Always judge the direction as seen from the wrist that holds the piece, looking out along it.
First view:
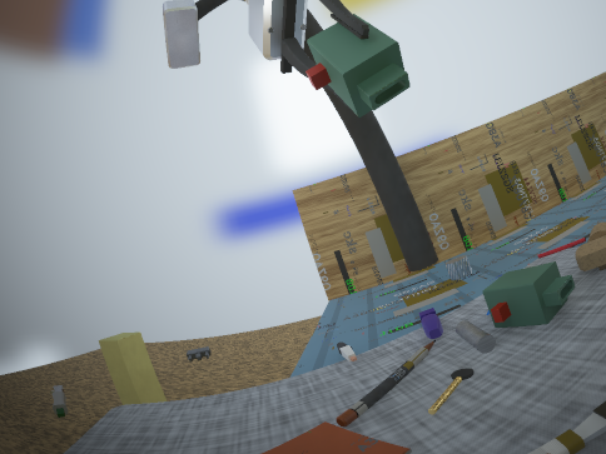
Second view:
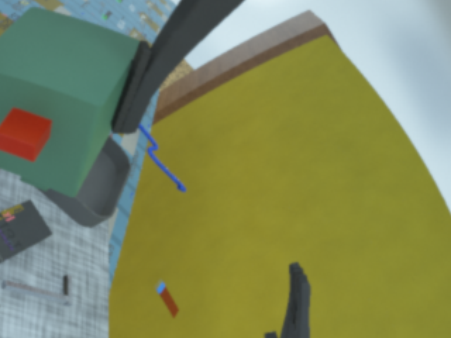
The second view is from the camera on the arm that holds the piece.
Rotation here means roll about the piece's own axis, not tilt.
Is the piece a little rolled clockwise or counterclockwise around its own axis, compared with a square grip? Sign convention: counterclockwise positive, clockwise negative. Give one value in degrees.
-25

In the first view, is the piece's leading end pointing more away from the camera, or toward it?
Toward

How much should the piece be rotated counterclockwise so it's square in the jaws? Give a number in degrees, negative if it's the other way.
25
